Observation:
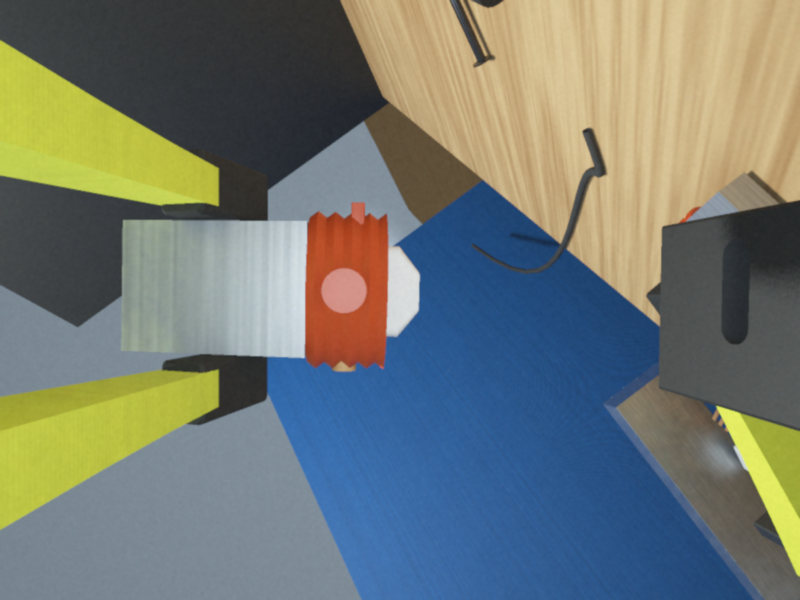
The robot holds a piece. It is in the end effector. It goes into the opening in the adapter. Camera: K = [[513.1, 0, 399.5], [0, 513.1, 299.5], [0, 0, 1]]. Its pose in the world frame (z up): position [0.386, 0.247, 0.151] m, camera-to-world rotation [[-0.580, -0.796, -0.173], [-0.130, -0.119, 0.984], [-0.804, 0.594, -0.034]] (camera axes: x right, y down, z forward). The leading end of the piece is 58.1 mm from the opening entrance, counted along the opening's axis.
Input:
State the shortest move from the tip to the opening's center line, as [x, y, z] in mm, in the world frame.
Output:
[1.3, -10.5, -1.0]

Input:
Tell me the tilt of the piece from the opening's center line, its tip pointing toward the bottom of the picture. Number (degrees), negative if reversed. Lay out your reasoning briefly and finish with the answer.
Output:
Tip at (418, 292)
50 mm back along its center line: (147, 285)
If it were straight, that would be at (143, 290)
The difference has a component of 4.3 px toward the top of the picture
At about 5.52 px/mm, that's 4.3 / 5.52 = 0.8 mm
Its rear end leans asin(0.8 / 50) = 1° that way, so its tip points toward the bottom of the picture
Final answer: 1

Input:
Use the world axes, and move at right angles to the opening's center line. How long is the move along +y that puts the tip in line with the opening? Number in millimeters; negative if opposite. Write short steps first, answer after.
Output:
Move toward the bottom of the picture ≈ -0.5 mm, along [-0.79, -0.10, 0.60]
Move to the far side ≈ -10.7 mm, along [-0.08, 0.99, 0.06]
y: -0.5 × -0.1 + -10.7 × 0.99 = -10.5 mm
Final answer: -10.5

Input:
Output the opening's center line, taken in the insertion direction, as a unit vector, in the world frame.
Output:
[-0.60, 0.00, -0.80]

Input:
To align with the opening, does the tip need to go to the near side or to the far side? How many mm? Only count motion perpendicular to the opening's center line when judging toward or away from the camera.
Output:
10.7 mm to the near side

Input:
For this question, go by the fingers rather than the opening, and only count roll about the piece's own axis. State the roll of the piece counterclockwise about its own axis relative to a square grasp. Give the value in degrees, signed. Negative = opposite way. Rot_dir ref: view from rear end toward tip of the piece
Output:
0

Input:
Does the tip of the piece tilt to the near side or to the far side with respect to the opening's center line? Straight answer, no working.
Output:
near side

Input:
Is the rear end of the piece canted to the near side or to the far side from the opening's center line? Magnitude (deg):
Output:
2° to the far side

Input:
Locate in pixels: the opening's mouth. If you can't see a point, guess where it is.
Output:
(735, 291)

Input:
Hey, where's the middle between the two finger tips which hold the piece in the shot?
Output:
(250, 288)

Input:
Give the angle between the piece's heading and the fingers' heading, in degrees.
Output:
67

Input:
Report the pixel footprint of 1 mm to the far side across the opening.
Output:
4.2

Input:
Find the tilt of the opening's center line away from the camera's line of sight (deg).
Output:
49

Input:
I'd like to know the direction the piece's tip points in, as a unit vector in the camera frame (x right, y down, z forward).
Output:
[0.99, 0.02, 0.10]

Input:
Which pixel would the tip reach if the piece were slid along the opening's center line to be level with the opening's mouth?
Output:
(695, 294)

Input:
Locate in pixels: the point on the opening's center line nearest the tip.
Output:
(428, 289)
